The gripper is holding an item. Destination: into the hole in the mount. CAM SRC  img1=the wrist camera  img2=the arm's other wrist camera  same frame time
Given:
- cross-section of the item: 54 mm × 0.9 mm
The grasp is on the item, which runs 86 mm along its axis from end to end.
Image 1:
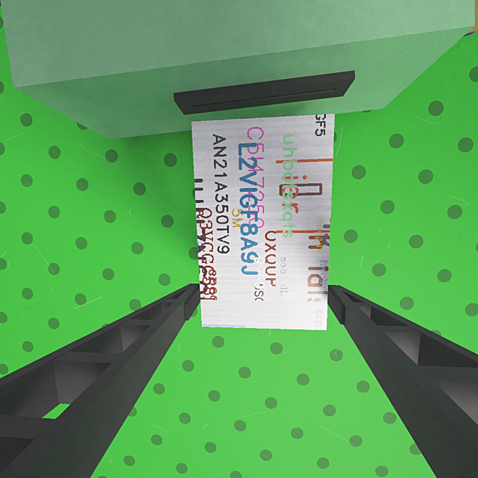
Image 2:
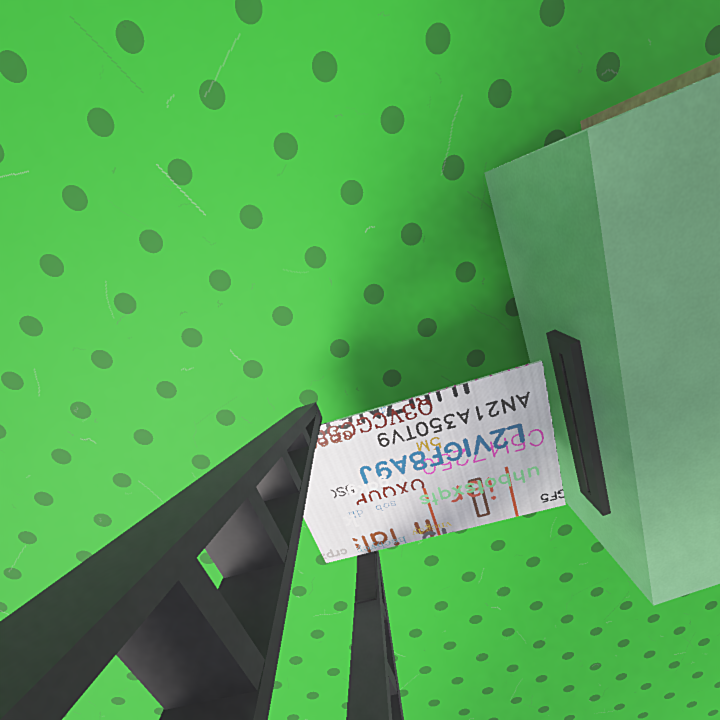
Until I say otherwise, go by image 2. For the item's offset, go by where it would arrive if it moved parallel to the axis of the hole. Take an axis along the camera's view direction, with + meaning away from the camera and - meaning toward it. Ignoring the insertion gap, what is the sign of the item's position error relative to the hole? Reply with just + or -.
-
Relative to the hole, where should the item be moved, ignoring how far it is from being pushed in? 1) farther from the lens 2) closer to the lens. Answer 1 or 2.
1
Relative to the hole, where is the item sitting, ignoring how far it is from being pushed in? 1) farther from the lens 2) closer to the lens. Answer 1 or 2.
2
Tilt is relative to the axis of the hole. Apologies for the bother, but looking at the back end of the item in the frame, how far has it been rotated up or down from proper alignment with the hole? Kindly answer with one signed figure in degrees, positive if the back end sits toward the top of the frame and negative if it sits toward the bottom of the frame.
+5°
